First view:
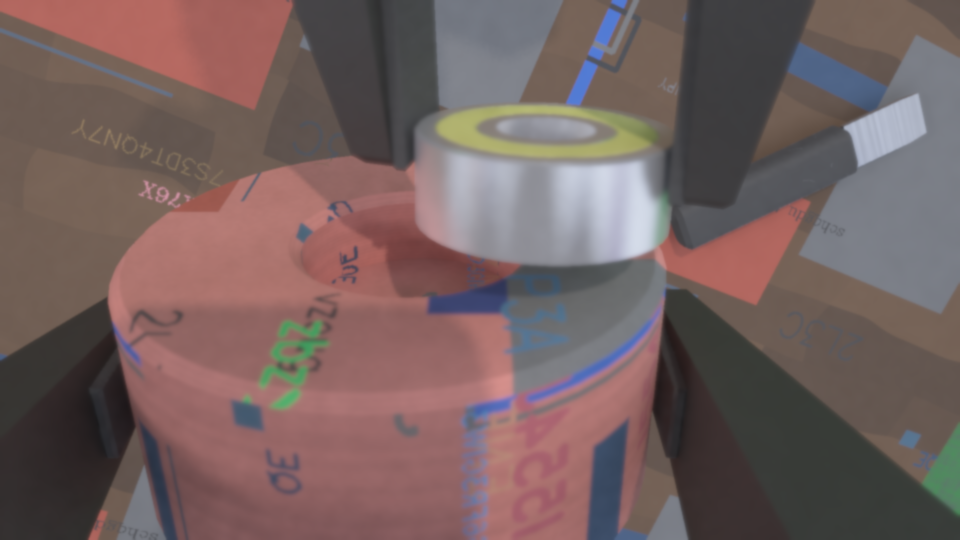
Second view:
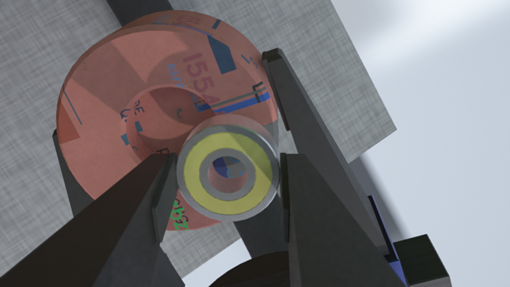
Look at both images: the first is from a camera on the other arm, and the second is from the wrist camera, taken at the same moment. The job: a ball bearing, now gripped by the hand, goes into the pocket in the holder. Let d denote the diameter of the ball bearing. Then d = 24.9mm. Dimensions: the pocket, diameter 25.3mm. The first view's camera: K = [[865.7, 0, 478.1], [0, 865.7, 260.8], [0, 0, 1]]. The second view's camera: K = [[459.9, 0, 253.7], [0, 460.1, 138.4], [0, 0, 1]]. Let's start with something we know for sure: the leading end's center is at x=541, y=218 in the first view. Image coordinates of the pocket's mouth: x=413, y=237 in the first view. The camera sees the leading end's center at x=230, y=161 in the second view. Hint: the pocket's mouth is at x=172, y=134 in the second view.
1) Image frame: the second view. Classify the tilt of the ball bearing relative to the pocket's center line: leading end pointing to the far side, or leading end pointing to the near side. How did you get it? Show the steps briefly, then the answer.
If it were straight, the ball bearing would be seen about 26° from end-on
It's seen about 21° from end-on
Its rear end leans 26 - 21 = 5° to the near side, so its leading end points to the far side
Answer: far side
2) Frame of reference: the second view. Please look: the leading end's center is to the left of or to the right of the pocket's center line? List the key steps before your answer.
Leading end at x=230, y=161, pocket at x=172, y=134
Gap along the axis ≈ 6.7 mm
Pushed straight in, it lands at x=232, y=150
Its miss has a component of 62.3 px right
Scale that way ≈ 3.78 px/mm
Offset = 62.3 / 3.78 = 16.5 mm
Answer: right
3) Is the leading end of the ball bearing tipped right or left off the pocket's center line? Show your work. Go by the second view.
Leading end at x=230, y=161
10 mm back along its center line: x=227, y=176
If it were straight, that would be at x=227, y=180
The difference has a component of 1.6 px left
At about 4.27 px/mm, that's 1.6 / 4.27 = 0.4 mm
Its rear end leans asin(0.4 / 10) = 2° that way, so its leading end points right
Answer: right
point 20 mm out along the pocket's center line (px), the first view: x=406, y=59
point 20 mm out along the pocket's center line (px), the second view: x=155, y=168
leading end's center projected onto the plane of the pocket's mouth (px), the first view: x=539, y=277
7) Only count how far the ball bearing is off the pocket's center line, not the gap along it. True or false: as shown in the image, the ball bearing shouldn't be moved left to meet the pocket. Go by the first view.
False
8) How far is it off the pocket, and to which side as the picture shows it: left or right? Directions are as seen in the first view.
13.4 mm to the right
